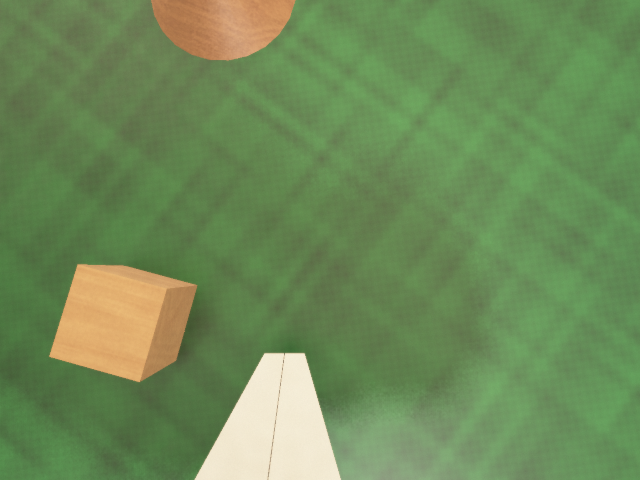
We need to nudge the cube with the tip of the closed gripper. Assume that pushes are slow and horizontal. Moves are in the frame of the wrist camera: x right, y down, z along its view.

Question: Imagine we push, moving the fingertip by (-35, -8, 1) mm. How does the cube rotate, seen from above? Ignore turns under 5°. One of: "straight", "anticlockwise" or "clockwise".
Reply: clockwise
